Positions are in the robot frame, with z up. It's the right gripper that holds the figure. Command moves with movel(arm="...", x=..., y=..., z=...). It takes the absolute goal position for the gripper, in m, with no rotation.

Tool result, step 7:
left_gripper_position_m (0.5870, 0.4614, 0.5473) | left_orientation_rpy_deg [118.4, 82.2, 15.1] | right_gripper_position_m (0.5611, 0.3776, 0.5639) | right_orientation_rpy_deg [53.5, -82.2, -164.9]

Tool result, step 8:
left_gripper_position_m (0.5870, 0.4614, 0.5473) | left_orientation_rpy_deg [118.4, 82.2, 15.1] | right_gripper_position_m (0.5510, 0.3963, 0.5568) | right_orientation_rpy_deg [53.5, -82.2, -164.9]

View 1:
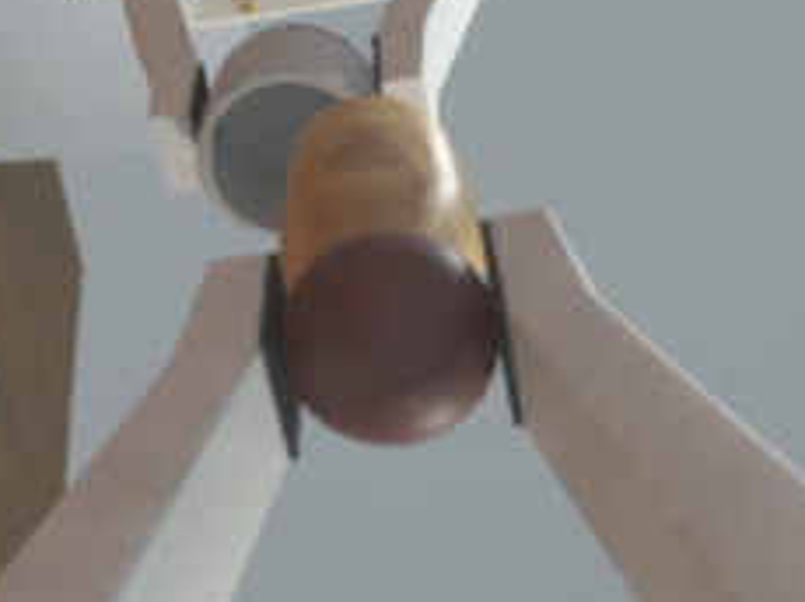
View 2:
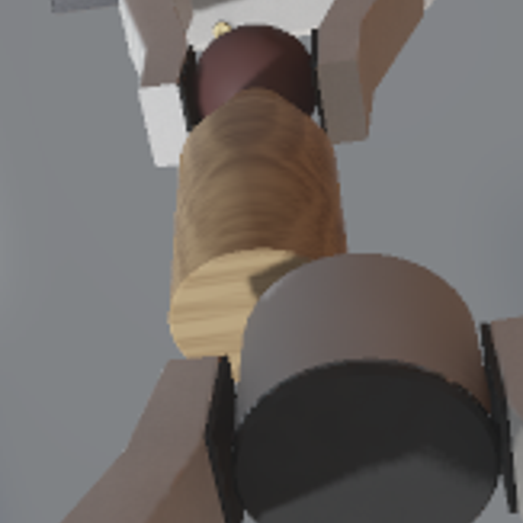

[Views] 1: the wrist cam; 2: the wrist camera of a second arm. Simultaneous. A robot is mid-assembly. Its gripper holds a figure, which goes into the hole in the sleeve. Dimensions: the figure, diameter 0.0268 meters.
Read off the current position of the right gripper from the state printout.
(0.5510, 0.3963, 0.5568)
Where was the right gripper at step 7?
(0.5611, 0.3776, 0.5639)
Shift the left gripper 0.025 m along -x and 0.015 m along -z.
movel(arm="left", x=0.5620, y=0.4614, z=0.5323)
